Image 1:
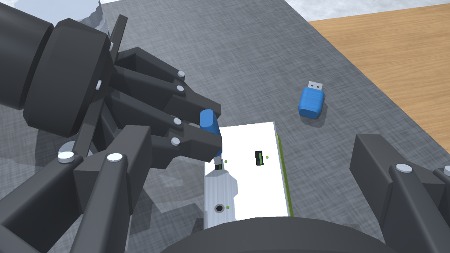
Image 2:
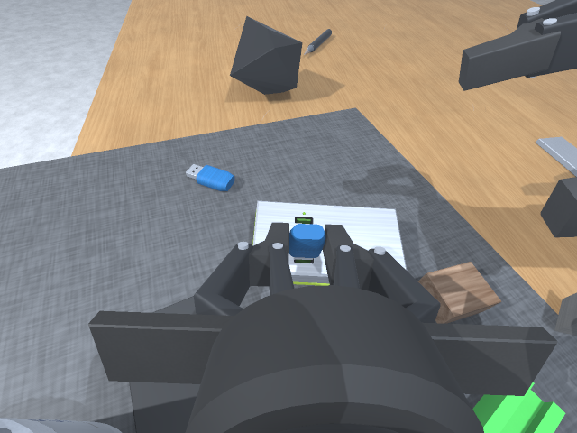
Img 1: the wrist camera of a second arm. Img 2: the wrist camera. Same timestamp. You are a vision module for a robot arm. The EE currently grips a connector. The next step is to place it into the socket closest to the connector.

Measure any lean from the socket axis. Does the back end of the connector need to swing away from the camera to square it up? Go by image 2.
Yes

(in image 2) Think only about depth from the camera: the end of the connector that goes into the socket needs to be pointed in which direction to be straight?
Toward the camera

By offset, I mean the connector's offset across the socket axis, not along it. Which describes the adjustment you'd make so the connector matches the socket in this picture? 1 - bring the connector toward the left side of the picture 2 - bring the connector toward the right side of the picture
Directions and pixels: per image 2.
2

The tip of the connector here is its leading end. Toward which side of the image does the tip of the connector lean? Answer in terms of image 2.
Right
